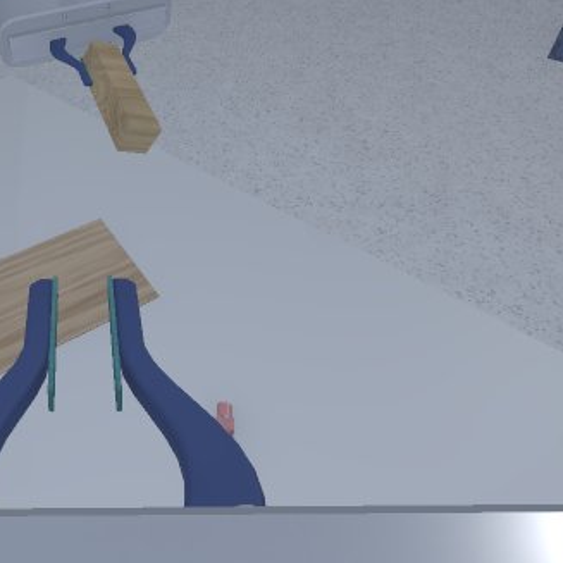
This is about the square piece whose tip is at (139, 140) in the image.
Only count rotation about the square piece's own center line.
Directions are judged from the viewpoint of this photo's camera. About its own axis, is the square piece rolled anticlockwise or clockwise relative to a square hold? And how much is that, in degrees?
26.9° clockwise
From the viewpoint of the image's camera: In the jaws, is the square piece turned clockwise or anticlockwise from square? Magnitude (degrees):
26.9° clockwise
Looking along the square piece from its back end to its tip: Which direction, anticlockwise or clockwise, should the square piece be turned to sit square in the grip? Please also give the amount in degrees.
26.9° clockwise
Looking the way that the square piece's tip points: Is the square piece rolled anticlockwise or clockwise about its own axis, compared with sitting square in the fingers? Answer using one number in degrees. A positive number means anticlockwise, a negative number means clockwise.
26.9
